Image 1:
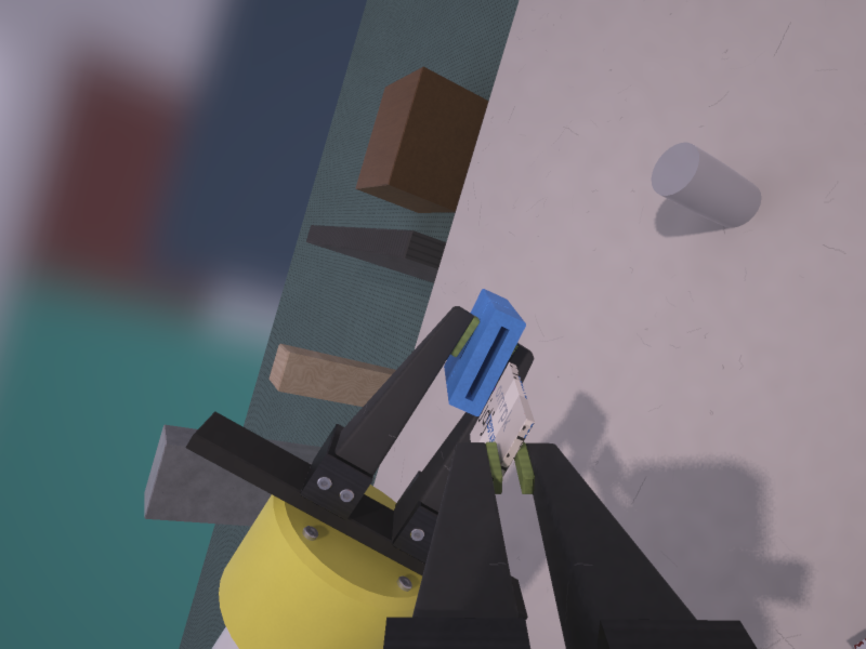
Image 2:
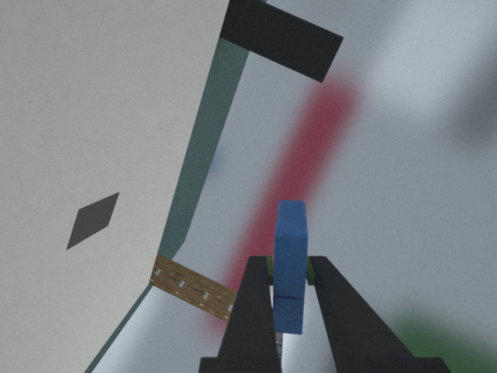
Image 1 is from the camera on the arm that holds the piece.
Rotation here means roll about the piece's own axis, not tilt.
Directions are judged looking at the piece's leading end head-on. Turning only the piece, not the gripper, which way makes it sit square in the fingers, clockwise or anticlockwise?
clockwise
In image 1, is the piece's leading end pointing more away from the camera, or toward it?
away
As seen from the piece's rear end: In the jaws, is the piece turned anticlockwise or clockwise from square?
clockwise
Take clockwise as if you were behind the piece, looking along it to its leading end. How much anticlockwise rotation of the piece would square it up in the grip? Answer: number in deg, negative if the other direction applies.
25
